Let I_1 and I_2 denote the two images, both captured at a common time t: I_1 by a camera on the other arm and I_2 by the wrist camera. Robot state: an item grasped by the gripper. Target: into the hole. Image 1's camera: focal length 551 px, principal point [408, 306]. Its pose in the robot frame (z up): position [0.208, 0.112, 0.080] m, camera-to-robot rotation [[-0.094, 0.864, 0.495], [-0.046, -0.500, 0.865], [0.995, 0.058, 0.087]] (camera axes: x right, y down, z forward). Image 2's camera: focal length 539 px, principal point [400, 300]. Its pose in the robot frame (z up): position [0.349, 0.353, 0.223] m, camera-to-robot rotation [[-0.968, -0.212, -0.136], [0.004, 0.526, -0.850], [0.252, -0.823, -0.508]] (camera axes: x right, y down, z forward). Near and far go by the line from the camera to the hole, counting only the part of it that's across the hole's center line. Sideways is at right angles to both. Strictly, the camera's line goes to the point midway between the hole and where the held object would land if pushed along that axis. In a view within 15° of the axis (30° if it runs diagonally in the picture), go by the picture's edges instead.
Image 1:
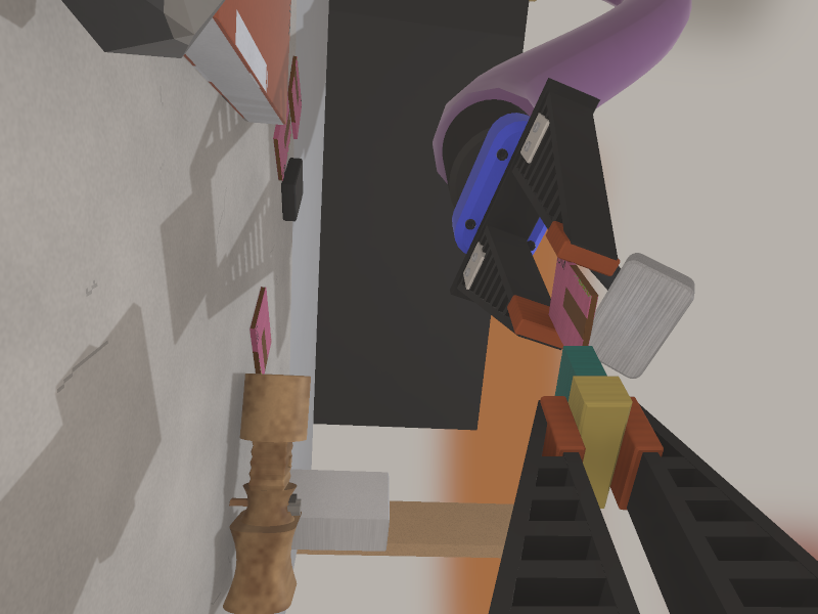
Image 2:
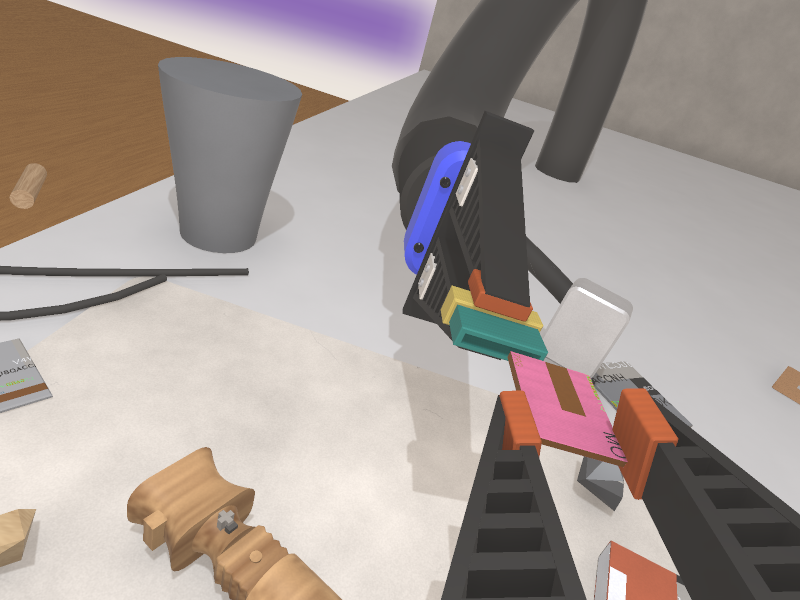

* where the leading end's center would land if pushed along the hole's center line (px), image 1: [604, 367]
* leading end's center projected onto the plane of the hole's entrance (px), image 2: [535, 336]
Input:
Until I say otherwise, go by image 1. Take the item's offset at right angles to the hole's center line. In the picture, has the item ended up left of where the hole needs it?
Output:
No
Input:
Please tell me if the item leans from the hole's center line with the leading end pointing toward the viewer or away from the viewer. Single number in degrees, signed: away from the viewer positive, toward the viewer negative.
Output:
-0.5
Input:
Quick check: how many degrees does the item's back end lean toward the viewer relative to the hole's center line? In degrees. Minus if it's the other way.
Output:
-0.5
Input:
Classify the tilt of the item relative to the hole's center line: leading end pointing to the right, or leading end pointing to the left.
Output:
right
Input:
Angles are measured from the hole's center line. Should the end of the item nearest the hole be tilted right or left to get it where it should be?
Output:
left
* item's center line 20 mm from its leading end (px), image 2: [566, 415]
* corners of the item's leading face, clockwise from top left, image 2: [510, 350], [588, 374], [585, 380], [507, 356]
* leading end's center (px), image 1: [587, 334]
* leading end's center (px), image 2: [548, 365]
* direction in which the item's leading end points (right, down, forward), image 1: [0.03, 0.47, -0.88]
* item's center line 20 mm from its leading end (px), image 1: [566, 300]
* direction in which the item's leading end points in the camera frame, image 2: [0.02, -0.50, 0.86]
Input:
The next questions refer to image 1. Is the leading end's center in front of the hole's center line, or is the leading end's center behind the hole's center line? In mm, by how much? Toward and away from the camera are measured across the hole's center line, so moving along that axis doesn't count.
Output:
3.2 mm in front
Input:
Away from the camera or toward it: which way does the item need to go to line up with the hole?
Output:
away
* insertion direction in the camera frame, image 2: [-0.02, -0.49, 0.87]
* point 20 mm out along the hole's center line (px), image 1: [551, 348]
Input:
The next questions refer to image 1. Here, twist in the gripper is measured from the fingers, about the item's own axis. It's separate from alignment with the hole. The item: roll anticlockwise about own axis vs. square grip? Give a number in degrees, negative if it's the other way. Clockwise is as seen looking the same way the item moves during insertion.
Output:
-19.8
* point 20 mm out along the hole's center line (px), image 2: [514, 390]
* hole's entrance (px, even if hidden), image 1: [568, 391]
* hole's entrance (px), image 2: [501, 349]
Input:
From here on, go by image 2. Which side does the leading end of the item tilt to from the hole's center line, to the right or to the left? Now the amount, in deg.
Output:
2.3 deg right
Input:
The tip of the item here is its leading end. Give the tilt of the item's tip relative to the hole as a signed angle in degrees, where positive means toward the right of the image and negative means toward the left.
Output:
+2.3°
